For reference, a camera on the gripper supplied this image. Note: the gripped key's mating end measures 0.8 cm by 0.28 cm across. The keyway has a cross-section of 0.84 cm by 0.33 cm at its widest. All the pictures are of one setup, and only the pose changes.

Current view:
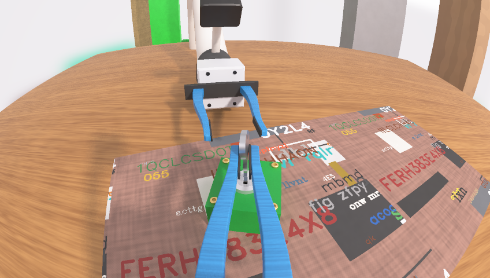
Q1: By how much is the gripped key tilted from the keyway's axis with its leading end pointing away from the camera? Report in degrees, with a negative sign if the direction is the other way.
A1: -3
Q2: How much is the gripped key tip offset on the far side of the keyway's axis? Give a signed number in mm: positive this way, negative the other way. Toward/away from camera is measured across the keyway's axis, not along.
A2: -2.4
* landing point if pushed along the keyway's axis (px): [246, 182]
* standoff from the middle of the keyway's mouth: 1.6 mm

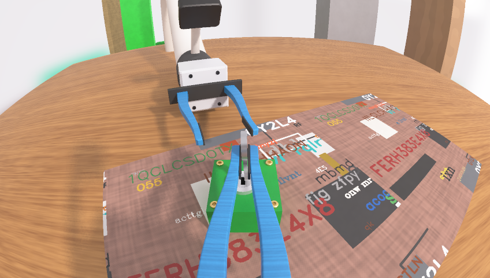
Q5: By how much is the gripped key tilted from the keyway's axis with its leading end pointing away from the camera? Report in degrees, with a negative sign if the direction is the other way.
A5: 0
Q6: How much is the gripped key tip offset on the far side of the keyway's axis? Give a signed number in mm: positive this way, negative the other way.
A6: -0.2
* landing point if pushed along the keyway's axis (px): [246, 180]
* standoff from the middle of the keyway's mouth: 1.5 mm

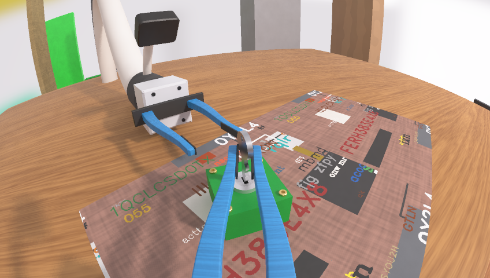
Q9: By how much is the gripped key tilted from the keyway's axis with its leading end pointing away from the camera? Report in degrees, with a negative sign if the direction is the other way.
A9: 4
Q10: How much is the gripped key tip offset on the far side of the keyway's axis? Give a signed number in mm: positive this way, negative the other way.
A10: -1.9
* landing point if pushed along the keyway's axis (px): [246, 181]
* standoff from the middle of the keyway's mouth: 1.7 mm

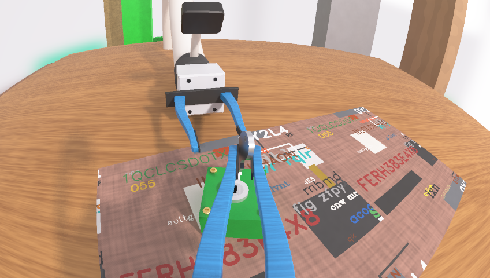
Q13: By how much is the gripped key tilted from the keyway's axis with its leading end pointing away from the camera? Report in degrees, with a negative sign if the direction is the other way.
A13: 0
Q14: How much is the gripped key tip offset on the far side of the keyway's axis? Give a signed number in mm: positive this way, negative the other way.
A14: -1.6
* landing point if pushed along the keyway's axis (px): [235, 190]
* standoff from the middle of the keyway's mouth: 13.4 mm

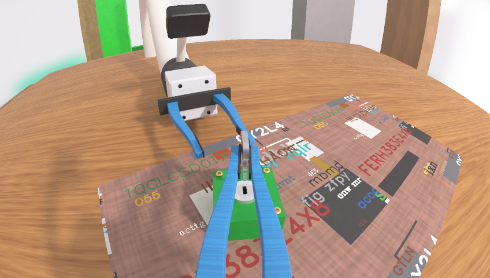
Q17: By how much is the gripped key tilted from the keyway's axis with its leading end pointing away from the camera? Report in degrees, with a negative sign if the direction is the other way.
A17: 0
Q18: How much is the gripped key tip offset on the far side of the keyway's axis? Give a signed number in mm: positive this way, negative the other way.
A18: 0.0
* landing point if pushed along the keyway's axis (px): [244, 190]
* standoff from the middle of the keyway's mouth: 12.0 mm

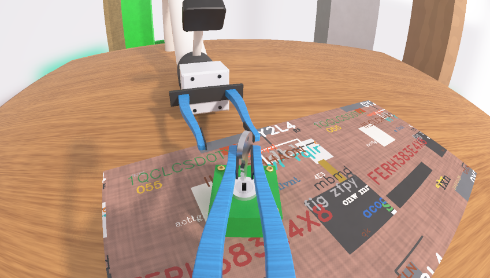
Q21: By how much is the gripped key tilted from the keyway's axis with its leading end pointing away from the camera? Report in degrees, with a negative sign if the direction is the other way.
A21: 0
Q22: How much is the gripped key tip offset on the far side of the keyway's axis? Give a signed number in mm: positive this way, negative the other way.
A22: 1.0
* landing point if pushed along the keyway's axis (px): [243, 185]
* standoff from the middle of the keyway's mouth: 6.6 mm

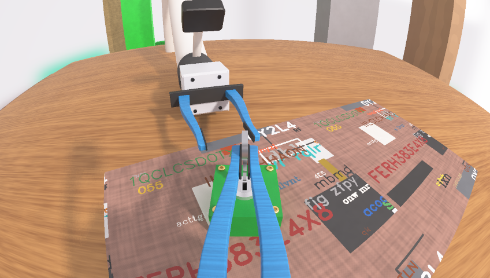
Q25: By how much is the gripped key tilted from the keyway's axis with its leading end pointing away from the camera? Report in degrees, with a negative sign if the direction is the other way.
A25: 0
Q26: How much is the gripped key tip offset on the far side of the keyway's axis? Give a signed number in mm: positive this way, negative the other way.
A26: 0.0
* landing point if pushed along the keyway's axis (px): [244, 186]
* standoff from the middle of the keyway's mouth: 7.2 mm

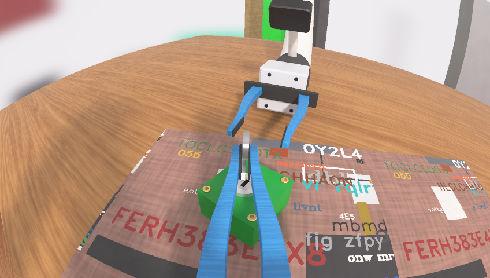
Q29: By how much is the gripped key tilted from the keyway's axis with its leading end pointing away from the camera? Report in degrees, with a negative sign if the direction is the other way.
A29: 0
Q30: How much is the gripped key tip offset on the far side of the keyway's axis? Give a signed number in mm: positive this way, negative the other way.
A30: 1.4
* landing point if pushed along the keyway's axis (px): [242, 181]
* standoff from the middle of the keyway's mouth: 2.0 mm
